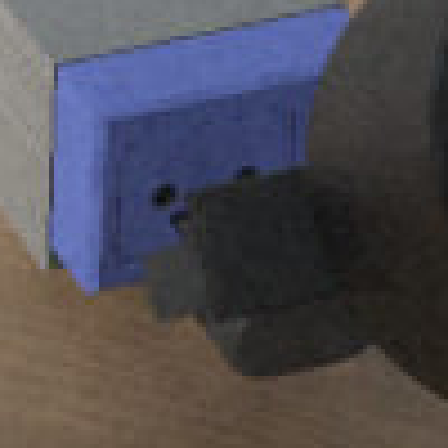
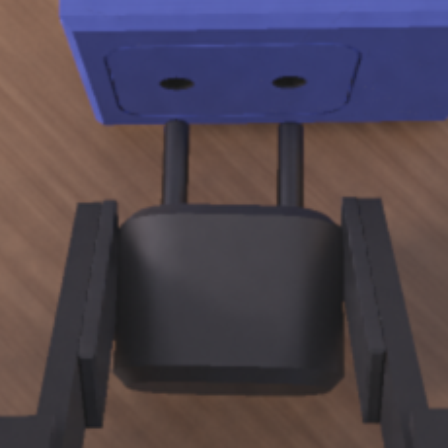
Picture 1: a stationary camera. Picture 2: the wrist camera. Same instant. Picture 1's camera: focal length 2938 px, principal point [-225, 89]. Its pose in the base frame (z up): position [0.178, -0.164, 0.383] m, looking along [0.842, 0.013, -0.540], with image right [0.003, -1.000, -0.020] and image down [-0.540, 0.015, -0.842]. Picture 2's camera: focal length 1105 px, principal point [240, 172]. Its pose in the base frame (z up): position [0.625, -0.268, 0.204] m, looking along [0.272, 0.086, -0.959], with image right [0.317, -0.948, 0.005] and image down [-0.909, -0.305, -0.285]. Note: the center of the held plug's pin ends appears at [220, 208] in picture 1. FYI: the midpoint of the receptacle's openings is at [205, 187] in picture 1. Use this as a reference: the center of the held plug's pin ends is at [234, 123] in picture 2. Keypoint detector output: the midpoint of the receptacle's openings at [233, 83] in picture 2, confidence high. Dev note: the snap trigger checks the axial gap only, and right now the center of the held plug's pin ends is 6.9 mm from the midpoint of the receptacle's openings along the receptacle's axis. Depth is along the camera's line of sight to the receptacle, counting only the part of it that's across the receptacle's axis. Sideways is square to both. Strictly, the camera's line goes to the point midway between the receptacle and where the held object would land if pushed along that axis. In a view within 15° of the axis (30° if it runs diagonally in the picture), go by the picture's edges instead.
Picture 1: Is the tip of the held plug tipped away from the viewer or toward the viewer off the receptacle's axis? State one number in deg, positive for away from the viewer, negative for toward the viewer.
1

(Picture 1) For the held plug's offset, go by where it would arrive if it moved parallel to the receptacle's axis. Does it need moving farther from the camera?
No.

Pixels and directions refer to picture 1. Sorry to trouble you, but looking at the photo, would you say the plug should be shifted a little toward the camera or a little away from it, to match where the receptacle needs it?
toward

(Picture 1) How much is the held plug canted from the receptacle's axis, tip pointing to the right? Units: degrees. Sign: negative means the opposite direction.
2

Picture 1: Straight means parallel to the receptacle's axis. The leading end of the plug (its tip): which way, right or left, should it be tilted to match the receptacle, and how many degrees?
Left, 2°
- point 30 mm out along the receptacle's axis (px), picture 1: [271, 265]
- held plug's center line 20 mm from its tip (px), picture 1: [261, 261]
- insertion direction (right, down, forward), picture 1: [-0.33, -0.50, 0.80]
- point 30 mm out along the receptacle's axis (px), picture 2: [235, 257]
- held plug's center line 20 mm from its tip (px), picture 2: [231, 239]
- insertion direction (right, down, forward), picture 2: [-0.02, -0.96, 0.28]
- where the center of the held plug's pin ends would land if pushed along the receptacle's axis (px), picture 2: [233, 85]
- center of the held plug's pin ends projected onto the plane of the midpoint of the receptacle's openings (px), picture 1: [205, 191]
